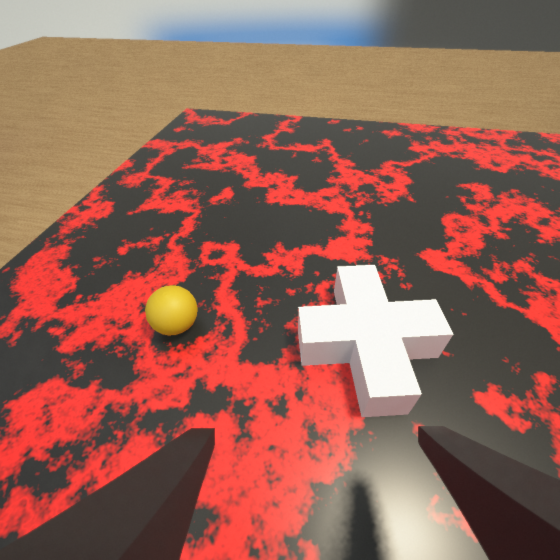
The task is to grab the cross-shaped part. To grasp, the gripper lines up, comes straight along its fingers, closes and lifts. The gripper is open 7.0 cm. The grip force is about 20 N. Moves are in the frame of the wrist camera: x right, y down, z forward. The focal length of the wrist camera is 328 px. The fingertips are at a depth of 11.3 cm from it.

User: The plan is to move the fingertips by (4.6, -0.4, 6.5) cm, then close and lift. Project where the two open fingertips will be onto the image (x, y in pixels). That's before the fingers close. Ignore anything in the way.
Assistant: (323, 372) and (453, 370)

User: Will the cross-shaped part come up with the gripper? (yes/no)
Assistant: yes
